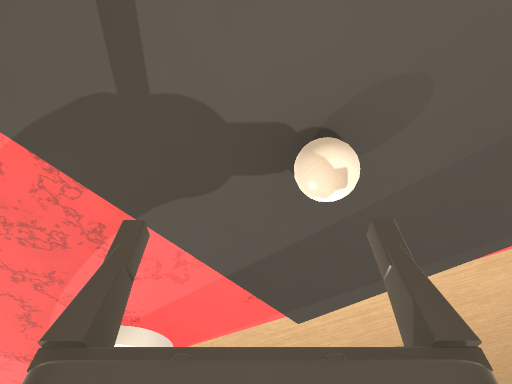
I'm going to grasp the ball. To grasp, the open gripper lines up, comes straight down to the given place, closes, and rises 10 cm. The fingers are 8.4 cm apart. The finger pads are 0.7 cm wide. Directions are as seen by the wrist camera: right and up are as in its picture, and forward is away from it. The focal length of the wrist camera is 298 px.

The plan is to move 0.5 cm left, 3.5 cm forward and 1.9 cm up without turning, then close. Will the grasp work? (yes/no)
no
